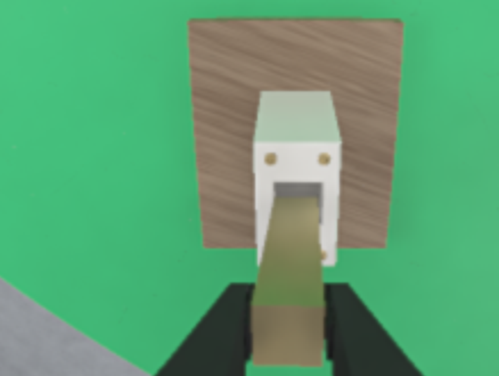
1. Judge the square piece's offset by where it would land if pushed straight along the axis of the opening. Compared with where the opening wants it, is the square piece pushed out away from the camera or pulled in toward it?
Pushed out
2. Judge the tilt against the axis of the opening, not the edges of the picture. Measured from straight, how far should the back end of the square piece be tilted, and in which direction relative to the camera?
13°, away from the camera
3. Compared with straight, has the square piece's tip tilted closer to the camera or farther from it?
Farther from the camera.
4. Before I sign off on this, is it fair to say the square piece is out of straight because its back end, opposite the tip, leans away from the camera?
No
